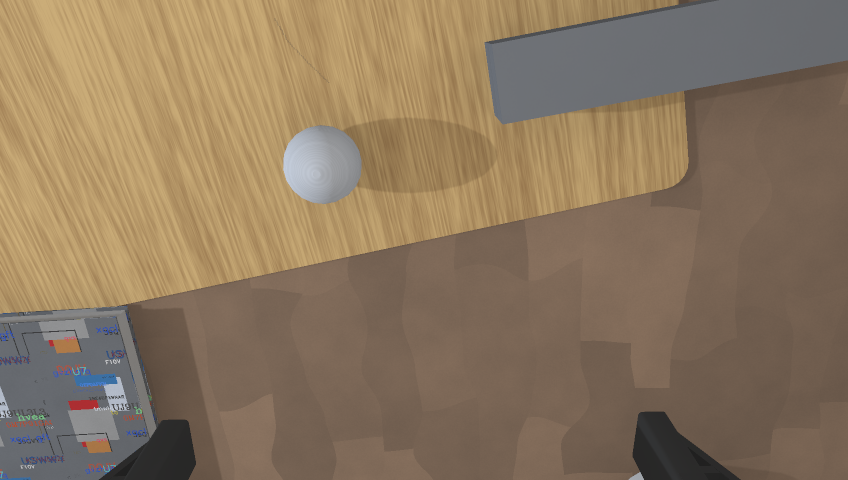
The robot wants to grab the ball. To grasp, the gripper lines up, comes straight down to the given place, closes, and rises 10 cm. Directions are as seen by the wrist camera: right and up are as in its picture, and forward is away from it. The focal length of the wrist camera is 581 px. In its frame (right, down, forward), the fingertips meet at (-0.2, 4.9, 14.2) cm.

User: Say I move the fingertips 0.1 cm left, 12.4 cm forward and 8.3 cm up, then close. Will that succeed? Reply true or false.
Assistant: false

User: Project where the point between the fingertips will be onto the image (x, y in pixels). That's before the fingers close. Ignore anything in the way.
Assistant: (416, 164)

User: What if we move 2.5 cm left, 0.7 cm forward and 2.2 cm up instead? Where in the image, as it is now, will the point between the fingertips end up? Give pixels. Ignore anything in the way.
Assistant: (318, 342)

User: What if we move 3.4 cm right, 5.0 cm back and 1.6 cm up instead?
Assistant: (625, 445)

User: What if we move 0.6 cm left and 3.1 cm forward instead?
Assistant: (394, 403)

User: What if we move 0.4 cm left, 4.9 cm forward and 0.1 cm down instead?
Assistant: (403, 389)

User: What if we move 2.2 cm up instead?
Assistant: (414, 349)
